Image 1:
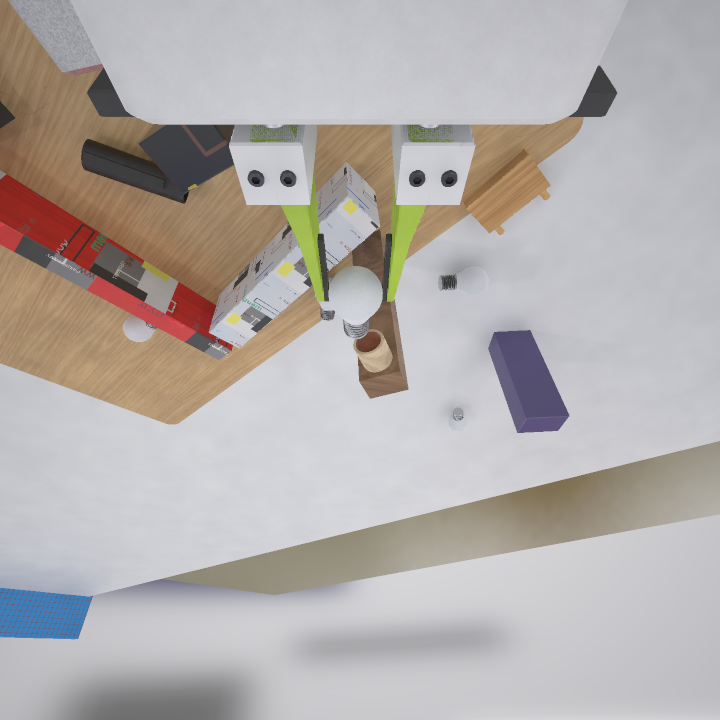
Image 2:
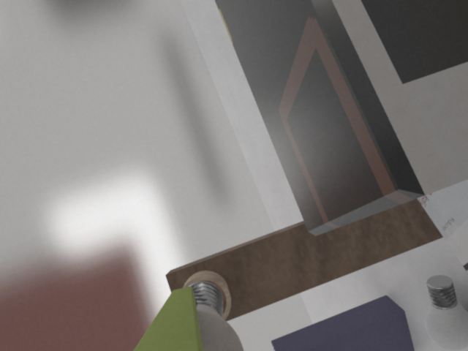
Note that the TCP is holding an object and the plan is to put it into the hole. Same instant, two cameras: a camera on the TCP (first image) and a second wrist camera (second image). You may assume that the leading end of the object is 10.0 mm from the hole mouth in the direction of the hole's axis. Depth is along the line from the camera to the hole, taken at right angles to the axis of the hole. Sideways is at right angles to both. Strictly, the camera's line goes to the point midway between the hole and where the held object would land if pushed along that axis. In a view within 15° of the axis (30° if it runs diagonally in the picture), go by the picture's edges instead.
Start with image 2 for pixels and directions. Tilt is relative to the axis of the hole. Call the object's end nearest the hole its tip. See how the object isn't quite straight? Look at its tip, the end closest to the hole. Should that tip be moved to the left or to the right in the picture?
Left
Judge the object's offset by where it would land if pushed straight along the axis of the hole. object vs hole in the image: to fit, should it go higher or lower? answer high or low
low
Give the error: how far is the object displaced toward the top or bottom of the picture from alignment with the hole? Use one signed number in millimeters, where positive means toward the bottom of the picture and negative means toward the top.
-2.6 mm
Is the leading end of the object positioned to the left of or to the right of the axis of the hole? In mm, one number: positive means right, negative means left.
-0.5
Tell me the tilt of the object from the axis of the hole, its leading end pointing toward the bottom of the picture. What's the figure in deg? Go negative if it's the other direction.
-22
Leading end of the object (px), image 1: (356, 329)
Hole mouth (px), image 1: (368, 341)
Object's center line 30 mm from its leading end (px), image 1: (355, 287)
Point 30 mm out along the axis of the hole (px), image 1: (345, 298)
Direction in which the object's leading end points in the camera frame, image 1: [0.00, 0.50, 0.87]
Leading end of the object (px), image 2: (202, 299)
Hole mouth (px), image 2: (204, 302)
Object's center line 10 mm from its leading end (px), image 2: (199, 321)
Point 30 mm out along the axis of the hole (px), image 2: (202, 326)
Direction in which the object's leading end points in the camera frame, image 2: [0.00, -0.24, 0.97]
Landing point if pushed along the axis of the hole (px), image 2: (203, 293)
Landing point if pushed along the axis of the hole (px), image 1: (363, 342)
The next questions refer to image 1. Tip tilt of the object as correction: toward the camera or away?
As correction, the tip should be tilted 16° toward the camera.
